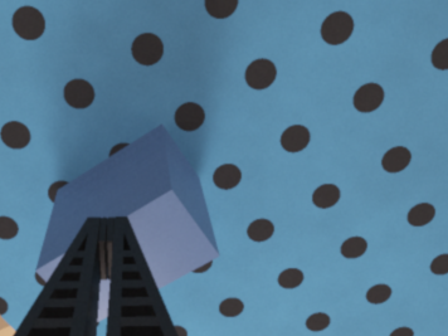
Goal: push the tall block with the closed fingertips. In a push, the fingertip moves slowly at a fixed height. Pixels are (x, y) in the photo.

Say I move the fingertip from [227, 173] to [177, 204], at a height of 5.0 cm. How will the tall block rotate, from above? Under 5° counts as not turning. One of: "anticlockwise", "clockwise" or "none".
none
